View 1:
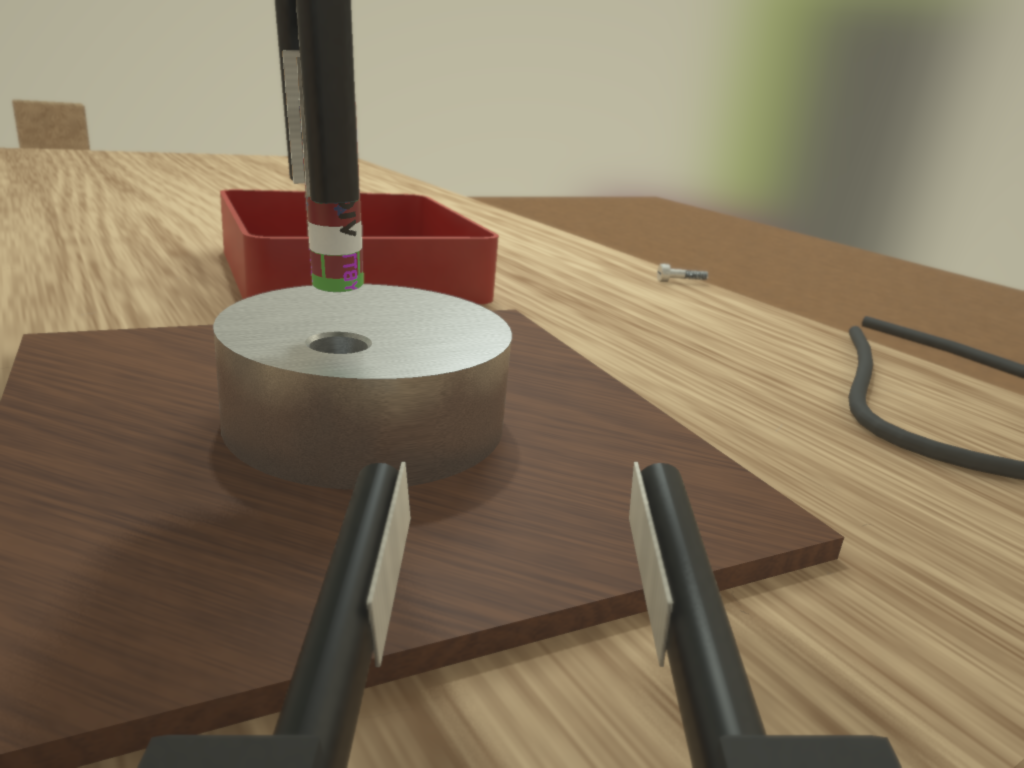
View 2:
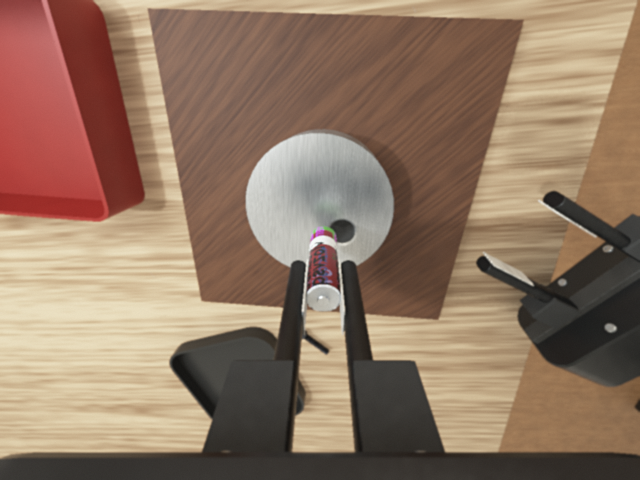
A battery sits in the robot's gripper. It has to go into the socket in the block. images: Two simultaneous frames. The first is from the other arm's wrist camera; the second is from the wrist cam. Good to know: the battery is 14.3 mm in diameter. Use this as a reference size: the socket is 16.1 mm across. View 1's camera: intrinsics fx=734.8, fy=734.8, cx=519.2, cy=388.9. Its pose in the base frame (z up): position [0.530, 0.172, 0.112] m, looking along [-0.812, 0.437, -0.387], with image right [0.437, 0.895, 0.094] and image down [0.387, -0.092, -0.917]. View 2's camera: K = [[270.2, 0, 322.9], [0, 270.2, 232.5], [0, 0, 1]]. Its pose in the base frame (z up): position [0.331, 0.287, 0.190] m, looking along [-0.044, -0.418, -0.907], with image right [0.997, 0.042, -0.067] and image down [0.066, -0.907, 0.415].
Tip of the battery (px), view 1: (338, 284)
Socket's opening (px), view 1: (338, 342)
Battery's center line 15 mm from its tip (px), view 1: (335, 233)
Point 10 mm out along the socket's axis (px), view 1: (338, 308)
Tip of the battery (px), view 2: (323, 237)
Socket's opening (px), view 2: (342, 232)
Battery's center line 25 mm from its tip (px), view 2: (323, 263)
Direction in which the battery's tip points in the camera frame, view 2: [0.00, -0.48, 0.88]
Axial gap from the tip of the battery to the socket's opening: 14 mm
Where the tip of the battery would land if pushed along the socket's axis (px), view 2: (324, 227)
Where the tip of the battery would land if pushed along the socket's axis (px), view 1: (338, 329)
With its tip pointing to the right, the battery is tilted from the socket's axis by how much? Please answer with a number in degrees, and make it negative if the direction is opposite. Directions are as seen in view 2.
-4
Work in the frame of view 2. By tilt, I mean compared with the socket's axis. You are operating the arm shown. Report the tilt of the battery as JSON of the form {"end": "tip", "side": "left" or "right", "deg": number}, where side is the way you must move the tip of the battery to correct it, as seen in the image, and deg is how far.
{"end": "tip", "side": "right", "deg": 4}
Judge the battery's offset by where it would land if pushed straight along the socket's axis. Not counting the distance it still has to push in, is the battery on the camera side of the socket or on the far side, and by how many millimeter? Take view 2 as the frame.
On the camera side, 2 mm.
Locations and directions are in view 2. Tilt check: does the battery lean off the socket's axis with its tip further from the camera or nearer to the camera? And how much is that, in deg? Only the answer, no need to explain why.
4° nearer
